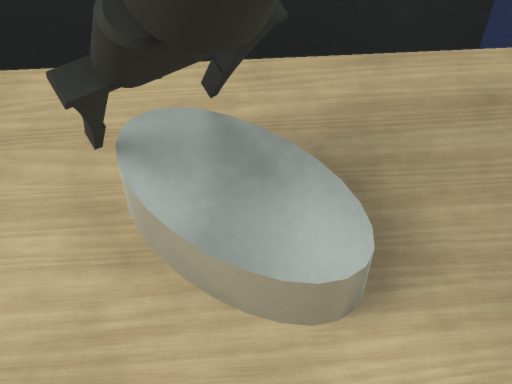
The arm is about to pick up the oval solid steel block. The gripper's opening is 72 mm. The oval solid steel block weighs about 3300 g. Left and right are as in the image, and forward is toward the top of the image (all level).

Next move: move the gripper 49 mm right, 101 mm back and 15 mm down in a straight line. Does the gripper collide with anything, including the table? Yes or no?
Yes
